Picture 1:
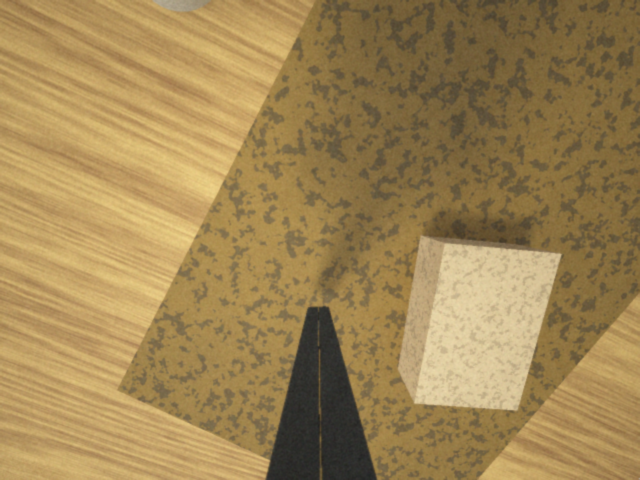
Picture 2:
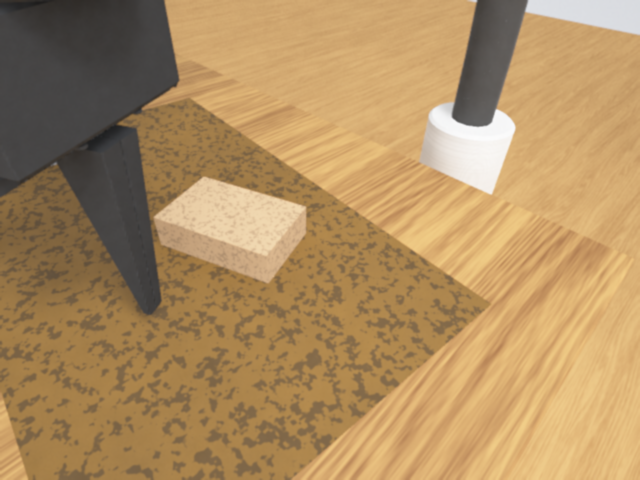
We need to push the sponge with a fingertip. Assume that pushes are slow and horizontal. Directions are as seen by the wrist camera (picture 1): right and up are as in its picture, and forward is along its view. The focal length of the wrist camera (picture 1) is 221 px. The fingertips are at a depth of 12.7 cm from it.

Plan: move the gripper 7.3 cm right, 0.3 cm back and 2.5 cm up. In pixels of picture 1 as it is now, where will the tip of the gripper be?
(449, 267)

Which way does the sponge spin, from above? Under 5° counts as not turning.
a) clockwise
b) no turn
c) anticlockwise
a

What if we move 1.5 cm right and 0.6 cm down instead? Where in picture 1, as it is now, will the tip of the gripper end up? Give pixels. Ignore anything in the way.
(344, 320)
